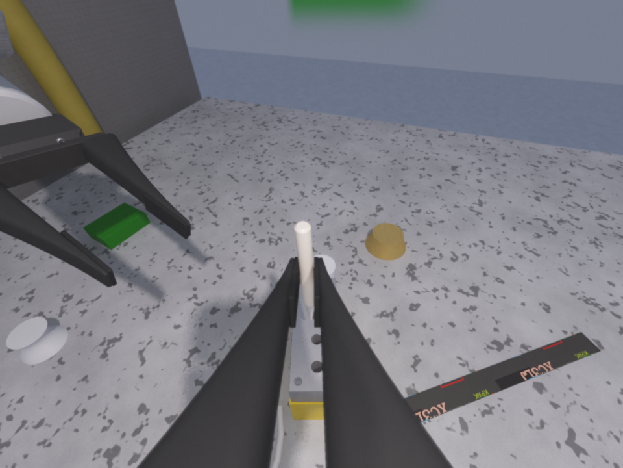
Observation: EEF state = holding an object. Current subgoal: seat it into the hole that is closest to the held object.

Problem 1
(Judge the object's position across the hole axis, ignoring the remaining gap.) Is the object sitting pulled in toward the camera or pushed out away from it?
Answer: Pushed out away from the camera, 2.3 mm.

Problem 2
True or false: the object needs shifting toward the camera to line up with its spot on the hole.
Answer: True

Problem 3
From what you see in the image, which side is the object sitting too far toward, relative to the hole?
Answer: The left

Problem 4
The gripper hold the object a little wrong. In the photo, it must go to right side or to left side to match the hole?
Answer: Right side

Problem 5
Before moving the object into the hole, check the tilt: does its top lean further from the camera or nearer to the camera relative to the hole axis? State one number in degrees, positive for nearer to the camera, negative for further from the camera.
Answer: 0

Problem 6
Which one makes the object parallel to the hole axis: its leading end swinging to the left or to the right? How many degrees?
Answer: 2° left

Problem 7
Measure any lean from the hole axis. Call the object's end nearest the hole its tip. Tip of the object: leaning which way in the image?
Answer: Right

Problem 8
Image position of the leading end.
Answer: [311, 319]

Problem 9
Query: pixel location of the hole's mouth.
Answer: [316, 339]

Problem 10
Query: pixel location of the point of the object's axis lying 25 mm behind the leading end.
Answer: [309, 296]

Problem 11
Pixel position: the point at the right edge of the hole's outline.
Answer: [322, 339]

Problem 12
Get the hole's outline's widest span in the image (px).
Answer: 11

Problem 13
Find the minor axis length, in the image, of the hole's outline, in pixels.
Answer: 11

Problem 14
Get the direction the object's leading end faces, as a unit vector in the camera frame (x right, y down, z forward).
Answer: [0.05, 0.71, 0.71]

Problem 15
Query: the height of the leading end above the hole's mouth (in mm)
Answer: 23.3

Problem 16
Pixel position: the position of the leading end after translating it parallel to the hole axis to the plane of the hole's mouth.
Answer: [311, 336]
